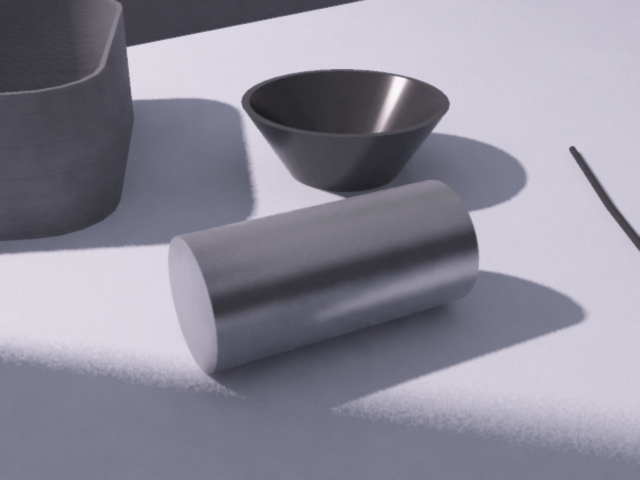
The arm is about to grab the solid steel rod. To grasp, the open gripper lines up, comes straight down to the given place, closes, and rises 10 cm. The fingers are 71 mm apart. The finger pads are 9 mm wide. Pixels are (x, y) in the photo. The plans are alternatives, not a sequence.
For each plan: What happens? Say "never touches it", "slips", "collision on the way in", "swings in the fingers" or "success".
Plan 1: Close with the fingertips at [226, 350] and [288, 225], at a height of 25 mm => slips
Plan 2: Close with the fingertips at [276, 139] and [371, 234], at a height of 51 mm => never touches it
